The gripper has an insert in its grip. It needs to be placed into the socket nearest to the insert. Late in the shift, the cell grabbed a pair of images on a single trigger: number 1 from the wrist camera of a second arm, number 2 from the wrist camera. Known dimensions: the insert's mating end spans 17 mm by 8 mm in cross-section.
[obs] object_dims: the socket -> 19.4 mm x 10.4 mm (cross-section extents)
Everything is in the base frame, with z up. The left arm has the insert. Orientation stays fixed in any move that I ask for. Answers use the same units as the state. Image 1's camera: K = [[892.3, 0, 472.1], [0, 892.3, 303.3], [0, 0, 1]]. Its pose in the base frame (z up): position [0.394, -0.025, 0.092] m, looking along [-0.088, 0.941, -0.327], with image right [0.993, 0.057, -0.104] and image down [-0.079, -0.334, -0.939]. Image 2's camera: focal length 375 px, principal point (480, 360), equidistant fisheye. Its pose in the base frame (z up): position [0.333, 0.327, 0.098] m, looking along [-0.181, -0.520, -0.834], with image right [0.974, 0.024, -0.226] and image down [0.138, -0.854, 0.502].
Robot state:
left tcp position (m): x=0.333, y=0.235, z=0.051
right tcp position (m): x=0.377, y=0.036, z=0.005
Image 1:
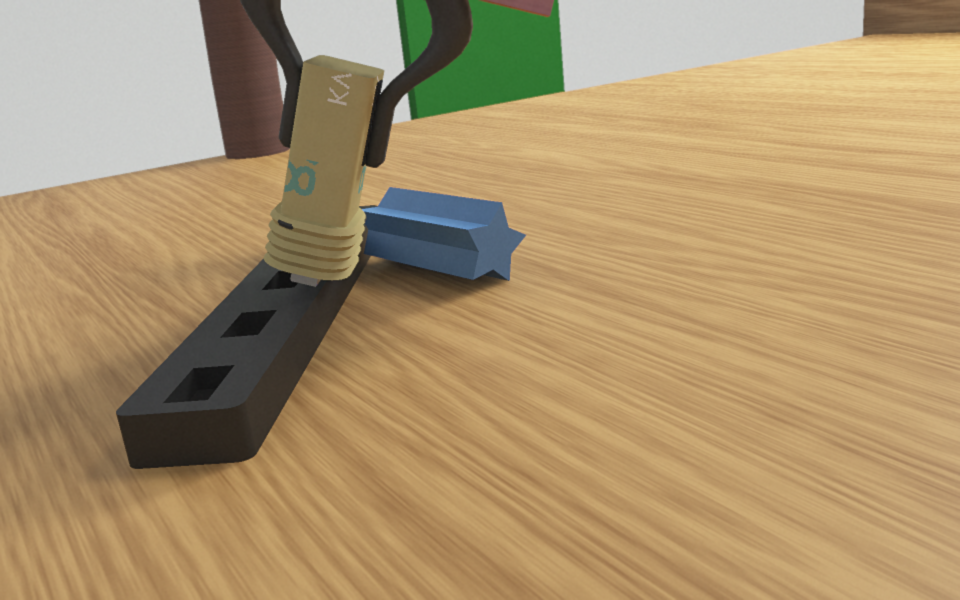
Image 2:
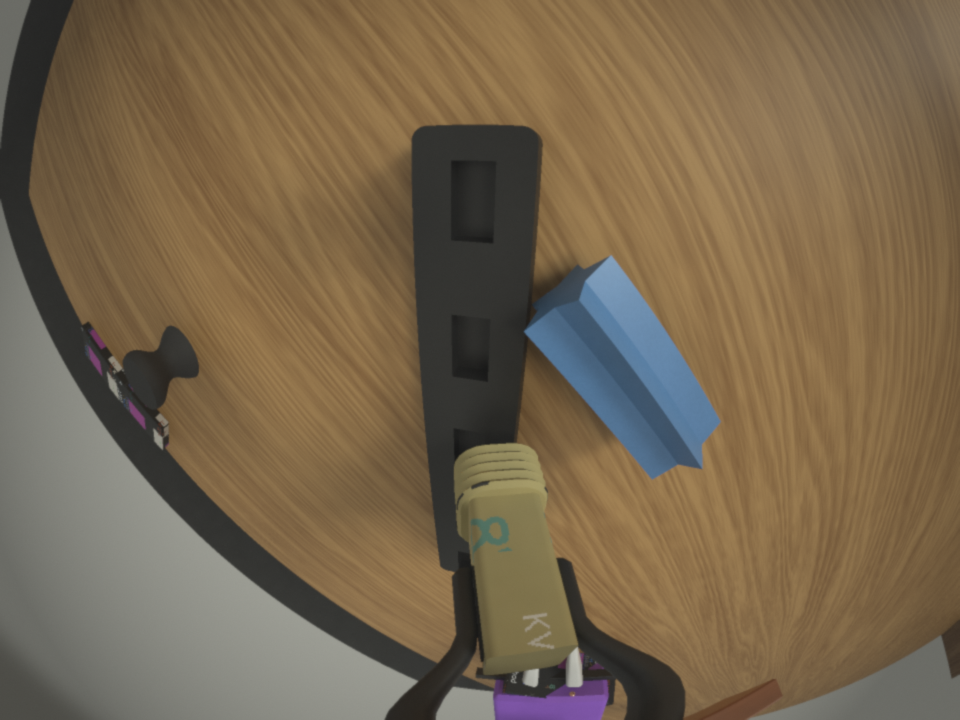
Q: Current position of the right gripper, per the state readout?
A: x=0.377, y=0.036, z=0.005
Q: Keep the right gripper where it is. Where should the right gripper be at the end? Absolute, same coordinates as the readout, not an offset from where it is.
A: x=0.377, y=0.036, z=0.005
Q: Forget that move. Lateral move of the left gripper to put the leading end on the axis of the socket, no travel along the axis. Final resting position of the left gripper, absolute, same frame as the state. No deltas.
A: x=0.324, y=0.238, z=0.051
